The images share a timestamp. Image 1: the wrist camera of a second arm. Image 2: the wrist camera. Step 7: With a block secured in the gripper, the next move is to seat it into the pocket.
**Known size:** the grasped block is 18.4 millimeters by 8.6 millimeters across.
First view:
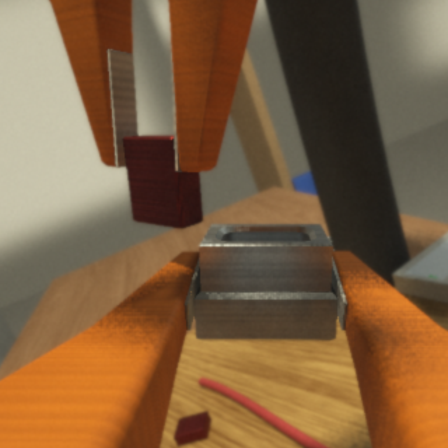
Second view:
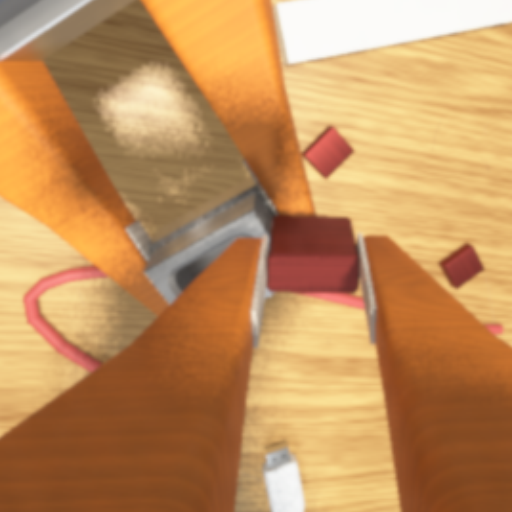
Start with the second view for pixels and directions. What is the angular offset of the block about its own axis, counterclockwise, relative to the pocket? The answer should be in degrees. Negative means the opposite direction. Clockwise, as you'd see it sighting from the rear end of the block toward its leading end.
-33
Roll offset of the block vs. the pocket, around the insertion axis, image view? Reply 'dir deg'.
cw 33
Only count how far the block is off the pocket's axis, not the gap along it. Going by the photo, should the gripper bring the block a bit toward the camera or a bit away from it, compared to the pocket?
A bit away from the camera, 16.6 mm.
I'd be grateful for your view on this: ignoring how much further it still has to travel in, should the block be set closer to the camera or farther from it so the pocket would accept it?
farther
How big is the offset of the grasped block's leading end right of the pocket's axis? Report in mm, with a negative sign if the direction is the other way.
19.2
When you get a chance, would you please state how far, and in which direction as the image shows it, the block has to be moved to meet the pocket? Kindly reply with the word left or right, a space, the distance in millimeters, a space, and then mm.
left 19.2 mm
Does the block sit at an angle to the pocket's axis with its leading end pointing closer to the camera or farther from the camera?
farther
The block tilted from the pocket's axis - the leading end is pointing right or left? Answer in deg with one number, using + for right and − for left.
-1
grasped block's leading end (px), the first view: (167, 221)
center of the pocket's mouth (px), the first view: (266, 233)
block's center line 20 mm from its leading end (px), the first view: (159, 142)
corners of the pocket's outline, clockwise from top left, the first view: (224, 227), (307, 227), (312, 240), (219, 240)
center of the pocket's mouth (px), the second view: (222, 276)
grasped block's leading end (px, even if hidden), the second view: (311, 232)
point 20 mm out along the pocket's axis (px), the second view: (208, 322)
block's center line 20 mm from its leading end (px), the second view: (313, 271)
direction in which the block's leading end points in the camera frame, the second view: [-0.06, -0.34, 0.94]
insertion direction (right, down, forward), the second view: [-0.05, -0.37, 0.93]
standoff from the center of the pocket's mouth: 3.1 mm
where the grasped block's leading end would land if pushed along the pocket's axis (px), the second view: (311, 226)
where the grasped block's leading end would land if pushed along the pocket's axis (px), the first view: (168, 233)
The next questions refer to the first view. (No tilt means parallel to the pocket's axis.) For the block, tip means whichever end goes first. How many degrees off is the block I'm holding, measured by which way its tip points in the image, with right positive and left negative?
2°
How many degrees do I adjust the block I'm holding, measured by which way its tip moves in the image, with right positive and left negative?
-2°
